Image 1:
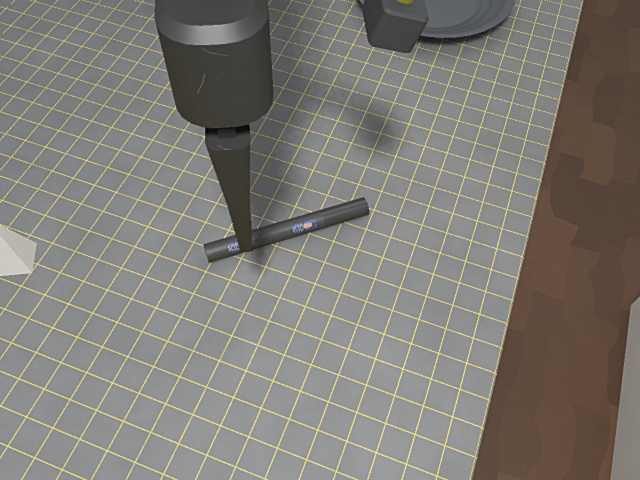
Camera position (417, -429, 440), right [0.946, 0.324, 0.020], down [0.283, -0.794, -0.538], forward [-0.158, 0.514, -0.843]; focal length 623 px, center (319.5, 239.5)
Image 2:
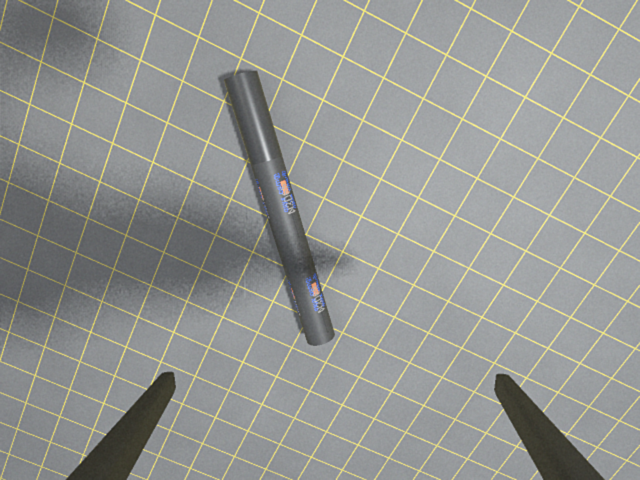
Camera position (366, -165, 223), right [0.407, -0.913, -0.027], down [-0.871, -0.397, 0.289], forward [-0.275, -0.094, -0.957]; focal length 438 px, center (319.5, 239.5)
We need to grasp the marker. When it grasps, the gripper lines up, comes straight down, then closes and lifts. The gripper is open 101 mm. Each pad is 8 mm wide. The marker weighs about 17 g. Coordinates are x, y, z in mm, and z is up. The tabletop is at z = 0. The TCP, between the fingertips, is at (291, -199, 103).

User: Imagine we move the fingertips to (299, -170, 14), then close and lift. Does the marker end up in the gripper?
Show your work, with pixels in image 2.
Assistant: Open fingertips: (187, 240) and (388, 239)
Their height above the table: 14 mm
Way in: clear.
The fingers overlap it by 3 mm from their tips.
They meet a corner or a slope.
That's too steep for friction to hold.
Answer: No.
